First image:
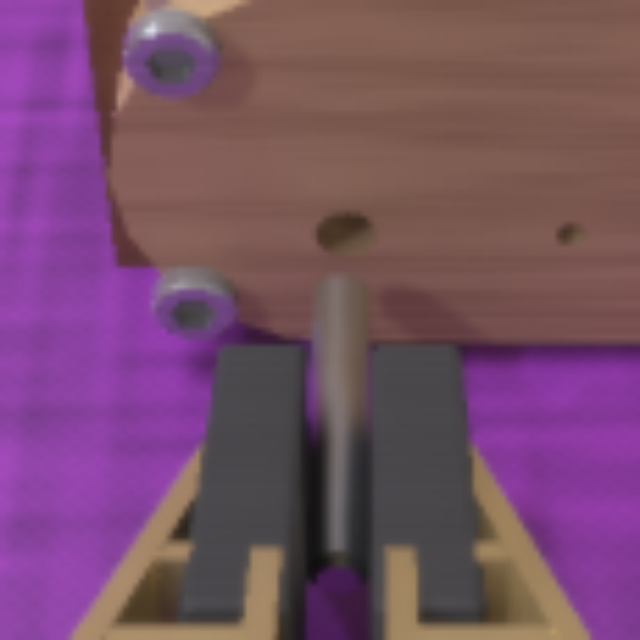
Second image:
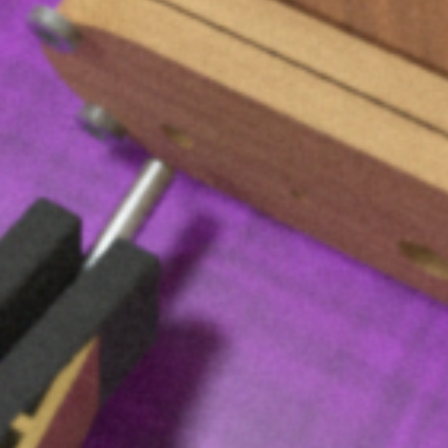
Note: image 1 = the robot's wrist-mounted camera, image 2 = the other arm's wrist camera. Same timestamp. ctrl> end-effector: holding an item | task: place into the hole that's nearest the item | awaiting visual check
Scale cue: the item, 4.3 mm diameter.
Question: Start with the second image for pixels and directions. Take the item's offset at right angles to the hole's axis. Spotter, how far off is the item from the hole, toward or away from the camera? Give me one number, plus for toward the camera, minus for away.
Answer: -2.6 mm
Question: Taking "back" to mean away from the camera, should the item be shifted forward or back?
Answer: forward
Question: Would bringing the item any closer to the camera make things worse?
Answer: No
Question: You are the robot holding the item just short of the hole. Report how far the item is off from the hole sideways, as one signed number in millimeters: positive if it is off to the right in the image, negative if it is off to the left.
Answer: +0.7 mm
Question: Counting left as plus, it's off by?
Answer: -0.7 mm
